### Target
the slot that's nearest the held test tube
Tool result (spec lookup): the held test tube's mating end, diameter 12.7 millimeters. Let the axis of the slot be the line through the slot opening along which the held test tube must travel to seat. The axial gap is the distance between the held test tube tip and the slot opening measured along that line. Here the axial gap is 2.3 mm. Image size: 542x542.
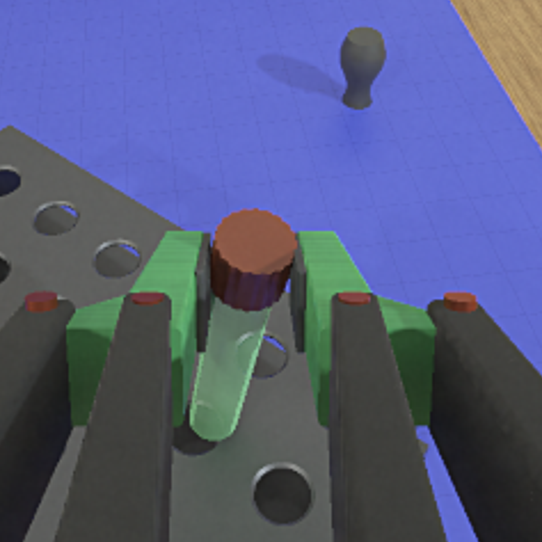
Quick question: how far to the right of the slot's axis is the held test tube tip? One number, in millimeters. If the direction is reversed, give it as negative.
5

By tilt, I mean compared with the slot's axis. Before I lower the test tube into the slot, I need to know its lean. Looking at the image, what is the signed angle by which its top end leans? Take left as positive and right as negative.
-7.7°

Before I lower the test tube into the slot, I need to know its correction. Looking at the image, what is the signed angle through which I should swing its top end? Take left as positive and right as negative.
7.7°

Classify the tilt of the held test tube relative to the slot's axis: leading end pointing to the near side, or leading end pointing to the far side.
Far side

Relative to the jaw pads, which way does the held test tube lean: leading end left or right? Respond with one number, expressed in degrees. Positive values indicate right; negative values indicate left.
-8.2

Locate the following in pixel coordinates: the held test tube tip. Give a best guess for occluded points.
[212, 419]

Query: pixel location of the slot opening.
[194, 427]

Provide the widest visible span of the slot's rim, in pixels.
54 px

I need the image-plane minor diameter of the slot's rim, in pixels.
49 px

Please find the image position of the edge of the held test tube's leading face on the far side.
[211, 399]

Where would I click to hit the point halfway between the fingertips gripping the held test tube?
[250, 266]

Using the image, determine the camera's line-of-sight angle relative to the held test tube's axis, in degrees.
25.6°

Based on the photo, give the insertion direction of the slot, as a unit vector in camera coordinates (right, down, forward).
[0.00, 0.70, 0.72]

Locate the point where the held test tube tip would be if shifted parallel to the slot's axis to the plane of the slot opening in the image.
[213, 423]

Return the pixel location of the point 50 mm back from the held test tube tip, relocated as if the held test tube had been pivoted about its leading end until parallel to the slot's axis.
[204, 304]

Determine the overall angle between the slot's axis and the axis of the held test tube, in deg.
9.0°
